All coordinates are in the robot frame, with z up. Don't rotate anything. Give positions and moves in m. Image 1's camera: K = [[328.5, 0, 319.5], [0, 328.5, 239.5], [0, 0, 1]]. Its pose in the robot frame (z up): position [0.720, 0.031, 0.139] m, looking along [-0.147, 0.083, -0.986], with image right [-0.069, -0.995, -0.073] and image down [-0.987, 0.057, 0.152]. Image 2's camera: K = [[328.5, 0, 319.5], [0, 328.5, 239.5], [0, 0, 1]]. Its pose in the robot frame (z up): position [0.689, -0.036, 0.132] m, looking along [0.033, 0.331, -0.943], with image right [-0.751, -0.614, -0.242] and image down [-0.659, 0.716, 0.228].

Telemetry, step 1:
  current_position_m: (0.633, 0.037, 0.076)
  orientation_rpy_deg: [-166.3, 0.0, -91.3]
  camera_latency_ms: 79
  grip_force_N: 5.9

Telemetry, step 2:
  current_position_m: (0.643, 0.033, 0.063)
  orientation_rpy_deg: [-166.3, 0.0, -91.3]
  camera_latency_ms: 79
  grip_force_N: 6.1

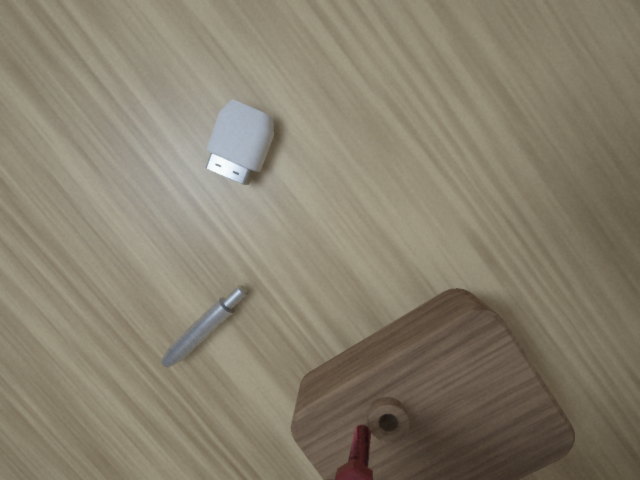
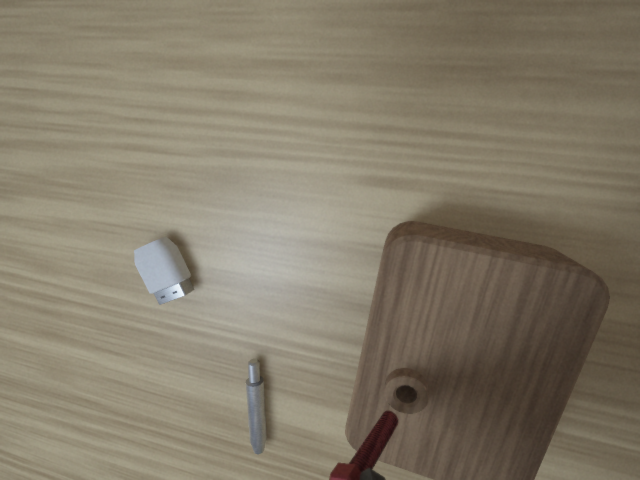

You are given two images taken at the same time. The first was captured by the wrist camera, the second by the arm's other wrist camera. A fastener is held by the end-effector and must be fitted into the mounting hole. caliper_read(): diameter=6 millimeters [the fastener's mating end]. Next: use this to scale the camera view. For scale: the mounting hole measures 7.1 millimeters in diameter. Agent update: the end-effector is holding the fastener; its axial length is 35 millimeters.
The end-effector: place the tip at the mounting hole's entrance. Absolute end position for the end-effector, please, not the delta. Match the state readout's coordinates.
(0.645, 0.024, 0.061)
